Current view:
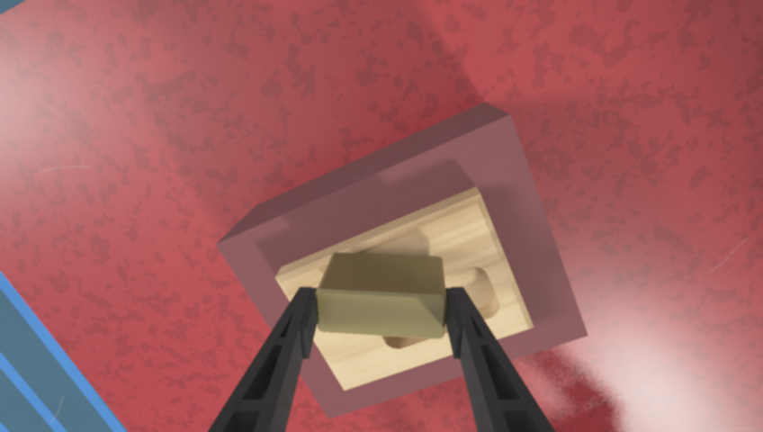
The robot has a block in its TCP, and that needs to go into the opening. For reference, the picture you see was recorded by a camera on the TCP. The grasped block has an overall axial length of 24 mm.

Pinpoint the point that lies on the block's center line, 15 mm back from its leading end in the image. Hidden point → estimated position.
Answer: (382, 297)
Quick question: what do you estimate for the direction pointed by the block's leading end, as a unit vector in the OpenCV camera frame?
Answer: [0.09, -0.37, 0.92]
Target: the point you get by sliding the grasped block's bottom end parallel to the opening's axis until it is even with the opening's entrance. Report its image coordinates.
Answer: (386, 269)
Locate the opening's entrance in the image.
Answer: (434, 309)
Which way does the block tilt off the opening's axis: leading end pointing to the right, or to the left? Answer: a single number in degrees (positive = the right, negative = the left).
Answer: 2
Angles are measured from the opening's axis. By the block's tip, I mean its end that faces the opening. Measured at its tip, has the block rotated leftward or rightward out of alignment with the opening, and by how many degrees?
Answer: Rightward, 2°
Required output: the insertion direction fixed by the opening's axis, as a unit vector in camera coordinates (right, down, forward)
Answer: [0.05, -0.35, 0.93]
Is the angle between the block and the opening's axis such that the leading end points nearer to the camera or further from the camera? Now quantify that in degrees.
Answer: 1° nearer
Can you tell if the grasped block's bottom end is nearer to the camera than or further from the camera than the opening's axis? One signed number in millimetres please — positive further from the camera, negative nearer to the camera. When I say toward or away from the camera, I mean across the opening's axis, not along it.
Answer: -16.5
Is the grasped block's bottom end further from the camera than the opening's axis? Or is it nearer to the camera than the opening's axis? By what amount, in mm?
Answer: 16.5 mm nearer
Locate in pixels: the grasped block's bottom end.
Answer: (386, 272)
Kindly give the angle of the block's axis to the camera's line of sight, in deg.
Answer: 30
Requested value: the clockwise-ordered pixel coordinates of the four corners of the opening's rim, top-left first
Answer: (365, 306), (482, 262), (504, 313), (390, 352)
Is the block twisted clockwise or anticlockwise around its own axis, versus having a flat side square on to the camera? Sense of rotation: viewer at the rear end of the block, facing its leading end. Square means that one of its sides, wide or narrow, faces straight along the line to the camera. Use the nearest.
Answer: anticlockwise
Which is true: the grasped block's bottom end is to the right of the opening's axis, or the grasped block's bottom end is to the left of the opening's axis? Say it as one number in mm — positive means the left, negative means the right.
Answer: 15.9
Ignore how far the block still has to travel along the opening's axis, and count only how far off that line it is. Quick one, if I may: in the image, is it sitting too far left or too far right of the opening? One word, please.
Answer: left
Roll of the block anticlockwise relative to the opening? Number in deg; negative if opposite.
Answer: -25
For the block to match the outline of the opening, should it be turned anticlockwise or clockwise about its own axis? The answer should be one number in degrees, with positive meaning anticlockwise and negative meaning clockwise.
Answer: 25
